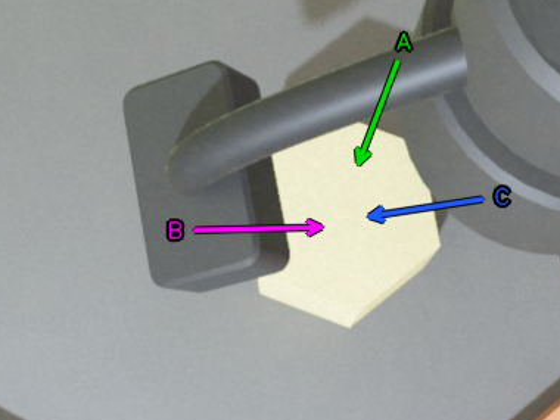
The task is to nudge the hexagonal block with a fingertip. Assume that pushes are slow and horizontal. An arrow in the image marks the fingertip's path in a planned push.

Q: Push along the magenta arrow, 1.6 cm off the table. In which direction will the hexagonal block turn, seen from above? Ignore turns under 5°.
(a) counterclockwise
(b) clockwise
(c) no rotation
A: c
